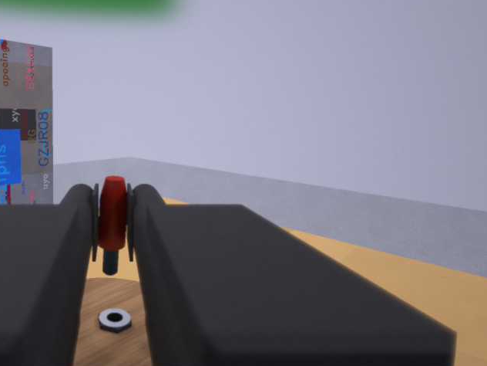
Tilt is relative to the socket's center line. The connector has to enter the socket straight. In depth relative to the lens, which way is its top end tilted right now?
Toward the lens
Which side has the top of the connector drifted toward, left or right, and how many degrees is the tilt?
Right, 1.8°
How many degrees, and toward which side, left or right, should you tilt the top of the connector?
1.8 degrees, left
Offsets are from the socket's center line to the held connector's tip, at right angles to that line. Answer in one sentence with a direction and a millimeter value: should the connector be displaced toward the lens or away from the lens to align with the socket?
It should be displaced 2.3 mm toward the lens.
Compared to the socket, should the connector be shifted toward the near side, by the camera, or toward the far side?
Toward the near side, 2.3 mm.
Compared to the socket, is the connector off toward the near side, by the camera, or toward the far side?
Toward the far side, 2.3 mm.
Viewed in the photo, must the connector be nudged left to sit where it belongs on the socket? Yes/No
No
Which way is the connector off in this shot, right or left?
It's off to the left.
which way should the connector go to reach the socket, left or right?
right
